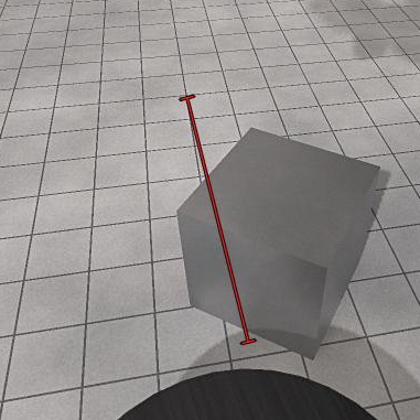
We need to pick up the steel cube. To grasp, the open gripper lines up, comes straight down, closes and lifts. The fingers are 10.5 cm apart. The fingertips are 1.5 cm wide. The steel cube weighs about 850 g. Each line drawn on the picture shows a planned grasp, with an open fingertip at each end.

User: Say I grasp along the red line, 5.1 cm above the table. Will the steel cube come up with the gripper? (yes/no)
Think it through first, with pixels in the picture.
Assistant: Open fingertips: (187, 97) and (248, 341)
Way in: clear.
Between the pads: nothing. They close 0.3 cm short of it.
Answer: no
